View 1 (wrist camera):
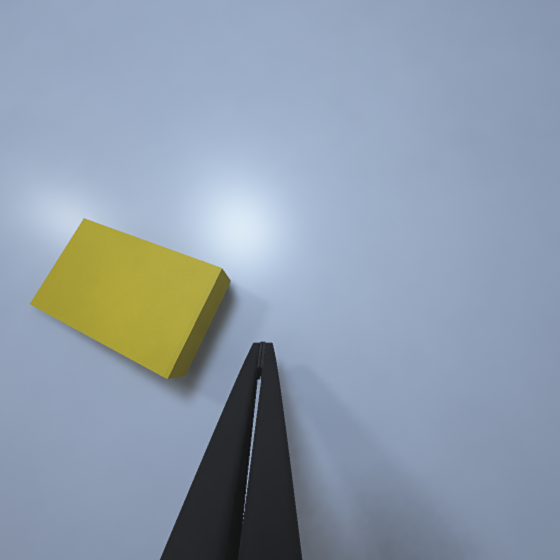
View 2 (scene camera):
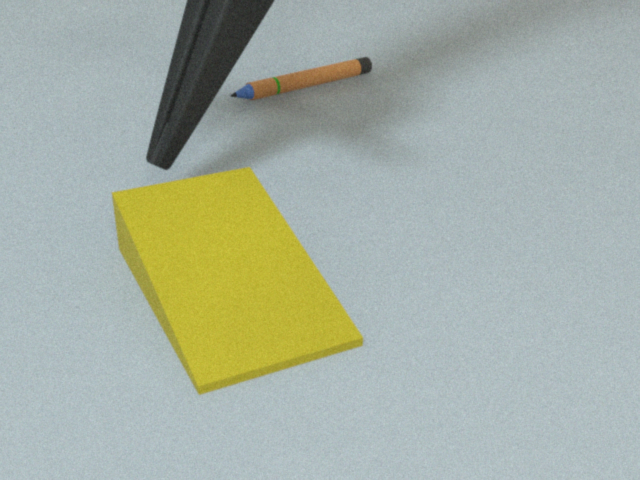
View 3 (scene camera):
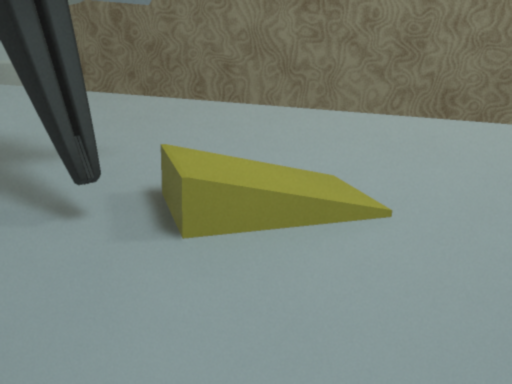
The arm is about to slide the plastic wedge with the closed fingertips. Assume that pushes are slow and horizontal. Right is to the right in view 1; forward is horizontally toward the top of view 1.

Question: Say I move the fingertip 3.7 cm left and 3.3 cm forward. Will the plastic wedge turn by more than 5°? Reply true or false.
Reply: true

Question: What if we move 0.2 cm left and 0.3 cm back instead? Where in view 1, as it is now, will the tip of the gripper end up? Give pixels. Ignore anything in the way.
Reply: (259, 354)

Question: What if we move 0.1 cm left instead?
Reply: (260, 347)
